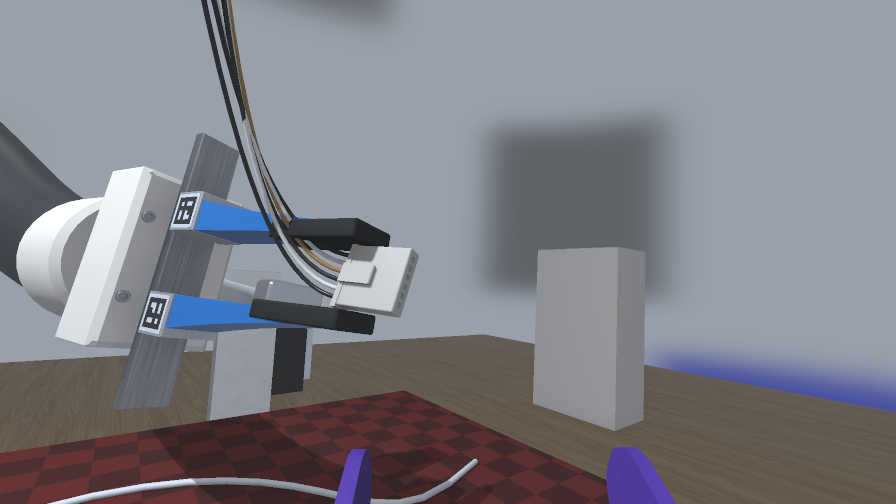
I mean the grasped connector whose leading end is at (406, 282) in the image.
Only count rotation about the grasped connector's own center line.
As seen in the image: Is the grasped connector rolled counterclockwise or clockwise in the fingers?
clockwise

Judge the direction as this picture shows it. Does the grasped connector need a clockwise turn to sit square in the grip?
no

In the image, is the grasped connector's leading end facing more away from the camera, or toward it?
toward

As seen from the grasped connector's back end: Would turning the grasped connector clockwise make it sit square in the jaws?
yes
